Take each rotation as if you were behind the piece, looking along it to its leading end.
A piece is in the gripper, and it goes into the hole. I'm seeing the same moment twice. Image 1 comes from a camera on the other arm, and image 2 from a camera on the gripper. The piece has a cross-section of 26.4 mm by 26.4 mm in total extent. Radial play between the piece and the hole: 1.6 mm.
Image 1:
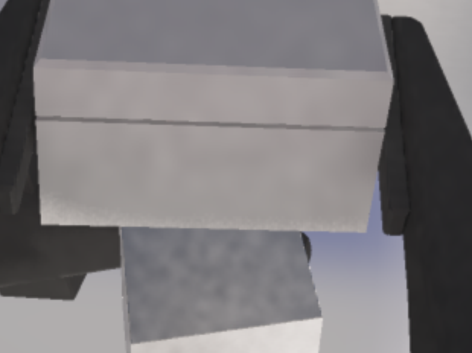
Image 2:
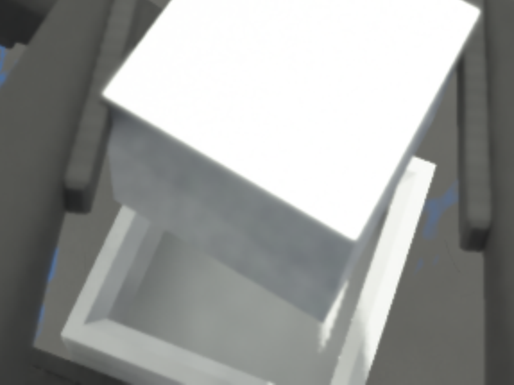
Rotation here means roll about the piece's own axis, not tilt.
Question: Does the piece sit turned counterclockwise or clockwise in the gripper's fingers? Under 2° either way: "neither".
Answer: Clockwise
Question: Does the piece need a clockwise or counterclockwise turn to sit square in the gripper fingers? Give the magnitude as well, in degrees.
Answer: 24° counterclockwise
